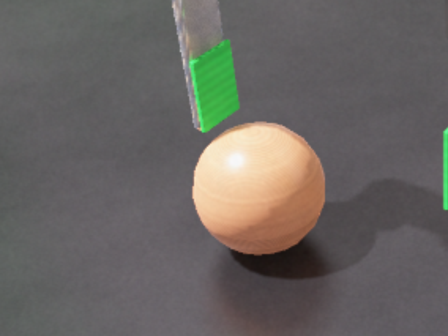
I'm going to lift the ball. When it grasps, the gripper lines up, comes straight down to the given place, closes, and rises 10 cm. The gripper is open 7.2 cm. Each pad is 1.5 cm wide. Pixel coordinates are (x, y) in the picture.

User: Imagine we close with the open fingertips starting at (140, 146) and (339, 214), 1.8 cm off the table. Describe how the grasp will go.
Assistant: It's held firmly, and lifts cleanly.
